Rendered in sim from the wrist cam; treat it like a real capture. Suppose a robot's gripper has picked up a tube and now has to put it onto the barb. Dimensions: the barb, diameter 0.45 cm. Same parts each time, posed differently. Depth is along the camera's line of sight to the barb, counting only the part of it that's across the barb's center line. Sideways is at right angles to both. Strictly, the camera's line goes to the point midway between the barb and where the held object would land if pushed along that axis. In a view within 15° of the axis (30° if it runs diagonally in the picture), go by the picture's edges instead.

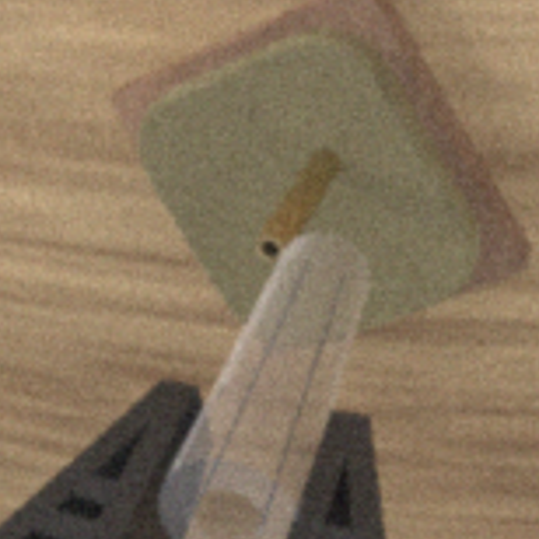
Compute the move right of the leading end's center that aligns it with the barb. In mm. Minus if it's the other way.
-6.6
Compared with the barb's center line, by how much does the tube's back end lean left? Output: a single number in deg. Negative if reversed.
-2
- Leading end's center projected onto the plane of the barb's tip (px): (332, 257)

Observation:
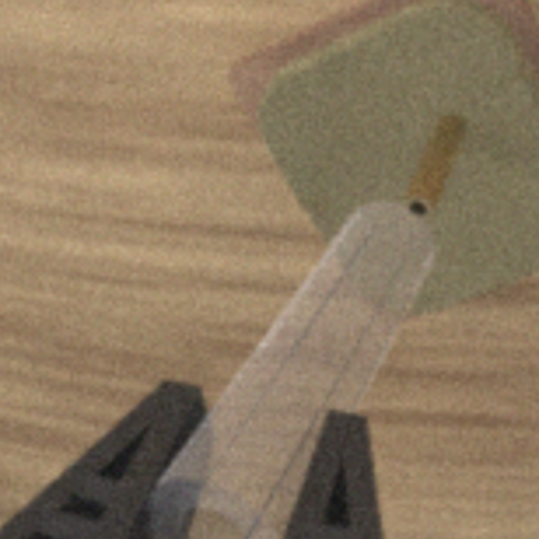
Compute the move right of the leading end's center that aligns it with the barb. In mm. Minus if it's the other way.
1.4
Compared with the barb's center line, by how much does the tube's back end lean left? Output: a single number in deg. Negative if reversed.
4
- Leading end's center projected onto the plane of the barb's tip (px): (408, 200)

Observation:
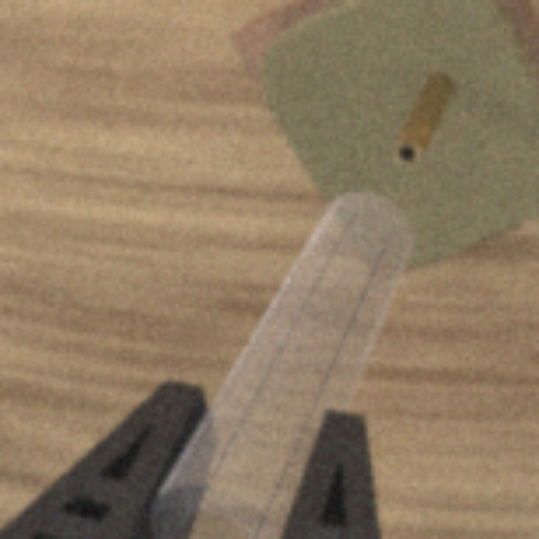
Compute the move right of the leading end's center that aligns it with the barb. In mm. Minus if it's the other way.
0.0
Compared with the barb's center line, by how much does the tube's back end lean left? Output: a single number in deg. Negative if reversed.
0
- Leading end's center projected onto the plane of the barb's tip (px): (407, 153)

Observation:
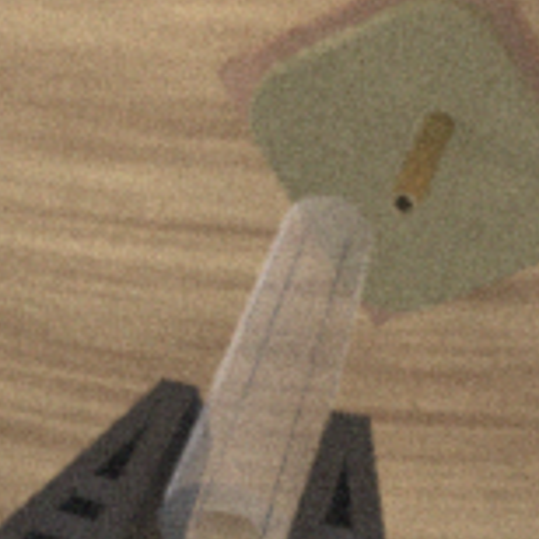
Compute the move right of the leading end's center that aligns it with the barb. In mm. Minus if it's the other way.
6.1
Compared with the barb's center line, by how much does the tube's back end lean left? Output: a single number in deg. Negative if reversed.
-5
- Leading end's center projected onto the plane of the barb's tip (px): (352, 191)

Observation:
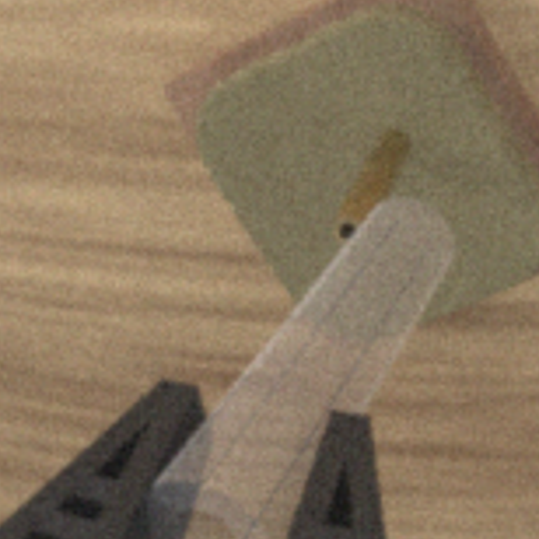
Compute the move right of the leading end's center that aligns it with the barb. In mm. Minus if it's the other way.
-6.4
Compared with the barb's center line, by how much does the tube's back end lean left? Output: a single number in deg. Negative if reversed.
6
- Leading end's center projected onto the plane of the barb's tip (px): (411, 235)

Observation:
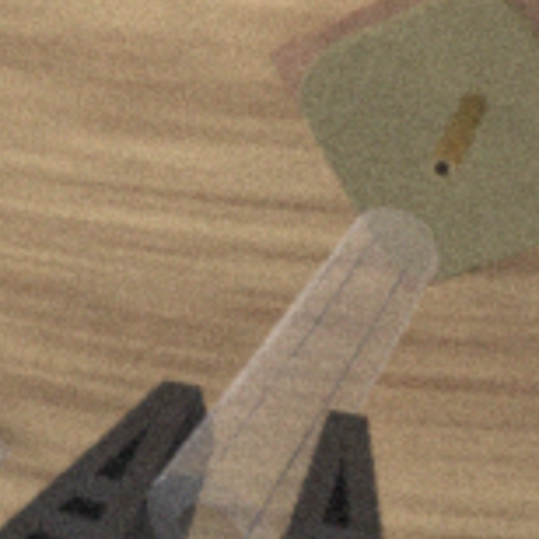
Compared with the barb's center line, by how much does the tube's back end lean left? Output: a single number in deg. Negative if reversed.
3
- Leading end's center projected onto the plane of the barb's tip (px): (442, 153)

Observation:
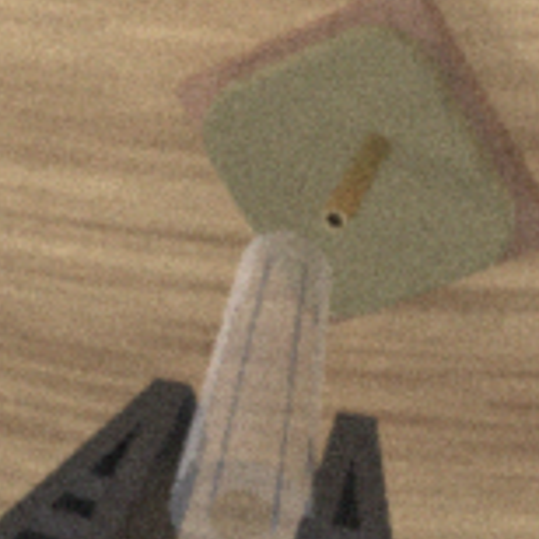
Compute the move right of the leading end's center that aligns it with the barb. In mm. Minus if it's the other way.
2.0
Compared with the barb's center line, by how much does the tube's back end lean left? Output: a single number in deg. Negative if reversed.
-7
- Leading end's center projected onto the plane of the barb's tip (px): (334, 190)

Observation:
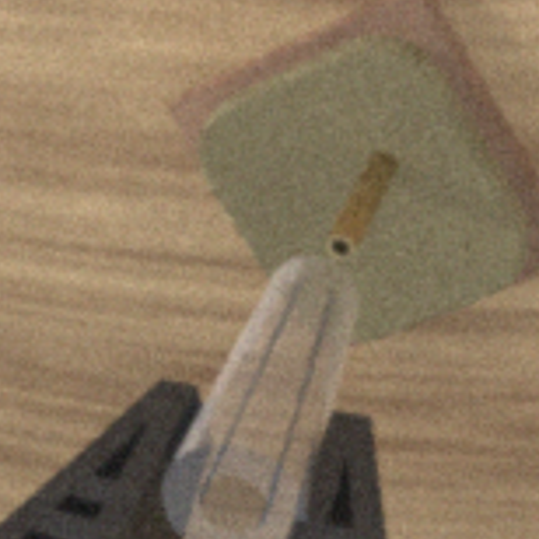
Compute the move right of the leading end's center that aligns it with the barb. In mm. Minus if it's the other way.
0.2
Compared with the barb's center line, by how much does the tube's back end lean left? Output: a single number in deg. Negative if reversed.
-2
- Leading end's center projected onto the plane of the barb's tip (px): (339, 247)
